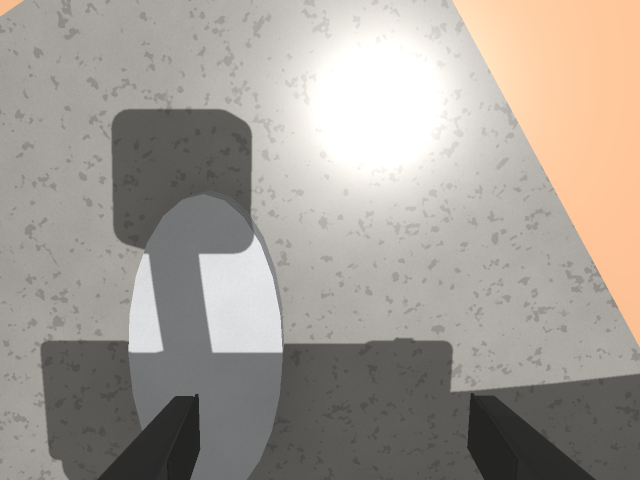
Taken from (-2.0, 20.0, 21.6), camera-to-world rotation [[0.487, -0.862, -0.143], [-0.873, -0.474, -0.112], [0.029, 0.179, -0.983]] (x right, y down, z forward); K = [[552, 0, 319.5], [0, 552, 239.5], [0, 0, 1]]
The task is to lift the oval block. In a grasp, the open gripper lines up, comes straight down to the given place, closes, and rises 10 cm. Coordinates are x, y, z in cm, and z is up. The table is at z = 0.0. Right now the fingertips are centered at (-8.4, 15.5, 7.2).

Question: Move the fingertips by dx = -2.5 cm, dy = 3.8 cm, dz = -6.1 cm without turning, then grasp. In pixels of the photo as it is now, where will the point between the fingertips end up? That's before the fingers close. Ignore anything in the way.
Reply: (210, 352)

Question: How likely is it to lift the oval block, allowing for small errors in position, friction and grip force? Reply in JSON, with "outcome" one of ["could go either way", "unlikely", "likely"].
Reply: {"outcome": "likely"}
